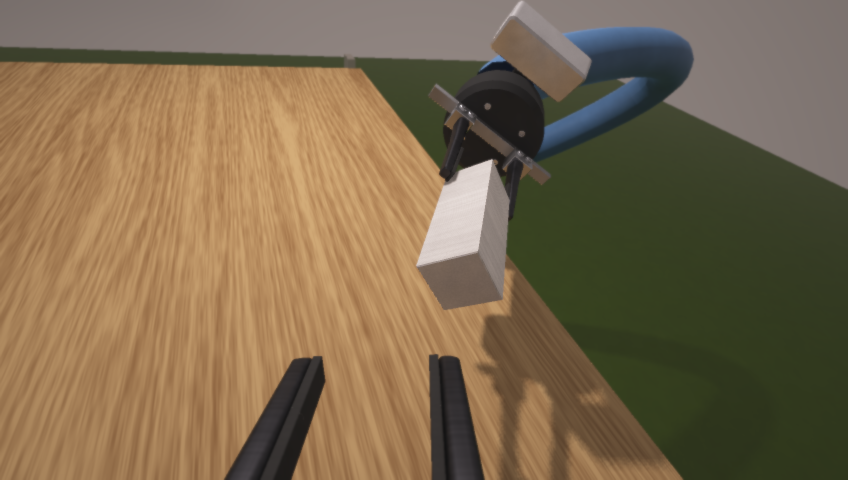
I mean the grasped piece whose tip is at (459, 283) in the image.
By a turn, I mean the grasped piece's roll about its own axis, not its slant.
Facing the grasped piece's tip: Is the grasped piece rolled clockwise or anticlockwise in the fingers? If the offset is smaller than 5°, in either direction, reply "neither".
Clockwise
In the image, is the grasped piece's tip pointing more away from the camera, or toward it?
Toward
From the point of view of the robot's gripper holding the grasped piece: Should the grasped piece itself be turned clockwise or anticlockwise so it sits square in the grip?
Clockwise
